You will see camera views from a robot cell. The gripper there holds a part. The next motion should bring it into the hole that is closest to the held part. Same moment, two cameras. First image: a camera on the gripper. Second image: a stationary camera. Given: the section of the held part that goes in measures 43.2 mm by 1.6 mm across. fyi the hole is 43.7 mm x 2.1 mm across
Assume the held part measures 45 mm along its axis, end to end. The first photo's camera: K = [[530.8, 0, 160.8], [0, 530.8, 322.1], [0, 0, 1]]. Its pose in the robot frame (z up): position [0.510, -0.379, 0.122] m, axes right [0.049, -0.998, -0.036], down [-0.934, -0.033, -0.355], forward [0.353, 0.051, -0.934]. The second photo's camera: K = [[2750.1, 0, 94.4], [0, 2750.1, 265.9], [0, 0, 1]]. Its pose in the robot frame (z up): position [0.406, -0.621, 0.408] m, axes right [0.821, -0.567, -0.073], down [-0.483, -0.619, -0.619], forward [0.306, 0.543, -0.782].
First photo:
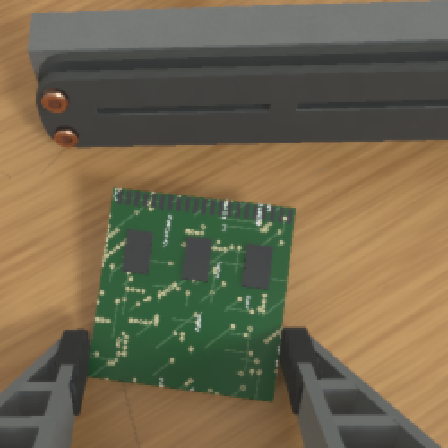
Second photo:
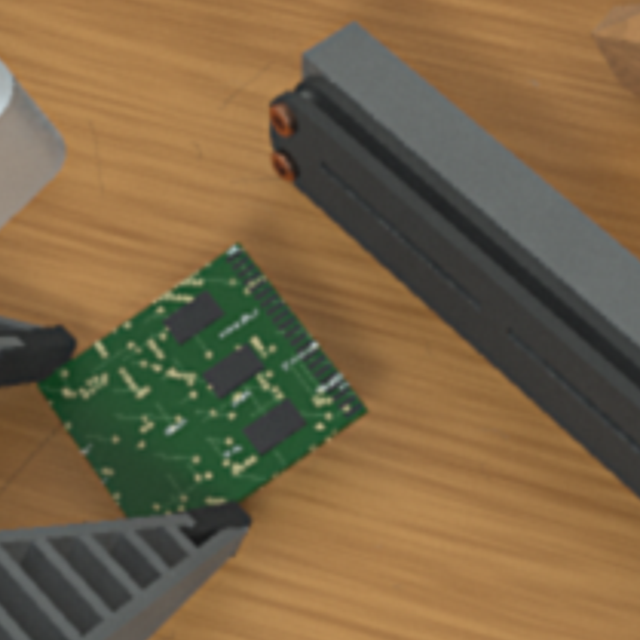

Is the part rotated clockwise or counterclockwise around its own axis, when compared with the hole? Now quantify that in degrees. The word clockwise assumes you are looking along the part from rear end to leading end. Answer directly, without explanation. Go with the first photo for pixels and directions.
0.0°

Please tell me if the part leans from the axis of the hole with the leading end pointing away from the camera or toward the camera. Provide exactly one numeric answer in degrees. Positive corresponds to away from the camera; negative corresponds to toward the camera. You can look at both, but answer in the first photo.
-16.1

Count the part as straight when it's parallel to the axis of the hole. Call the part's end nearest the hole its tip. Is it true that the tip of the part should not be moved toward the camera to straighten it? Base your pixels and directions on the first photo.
Yes

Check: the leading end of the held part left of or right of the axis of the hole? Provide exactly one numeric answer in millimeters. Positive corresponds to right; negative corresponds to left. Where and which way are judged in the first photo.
5
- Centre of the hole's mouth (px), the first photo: x=182, y=110
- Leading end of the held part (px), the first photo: x=203, y=198
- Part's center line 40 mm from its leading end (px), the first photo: x=181, y=366
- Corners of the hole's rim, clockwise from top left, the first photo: x=96, y=109, x=268, y=105, x=267, y=110, x=97, y=114
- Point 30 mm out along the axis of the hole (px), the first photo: x=183, y=210
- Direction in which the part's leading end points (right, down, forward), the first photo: [0.13, -0.99, 0.07]
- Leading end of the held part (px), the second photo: x=302, y=324
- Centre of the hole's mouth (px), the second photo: x=398, y=233
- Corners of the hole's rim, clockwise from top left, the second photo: x=320, y=161, x=479, y=302, x=478, y=309, x=320, y=168
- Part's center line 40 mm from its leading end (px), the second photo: x=119, y=453
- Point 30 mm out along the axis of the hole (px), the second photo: x=271, y=318
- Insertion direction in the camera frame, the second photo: [0.79, -0.51, 0.33]
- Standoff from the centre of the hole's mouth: 27 mm
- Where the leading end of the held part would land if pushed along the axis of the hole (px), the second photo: x=415, y=248
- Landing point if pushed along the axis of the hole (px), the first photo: x=201, y=109

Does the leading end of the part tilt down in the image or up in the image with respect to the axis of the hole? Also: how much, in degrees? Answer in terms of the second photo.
Up, 1.3°

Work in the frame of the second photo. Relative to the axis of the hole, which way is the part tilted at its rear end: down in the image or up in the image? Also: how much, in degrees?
Down, 1.3°
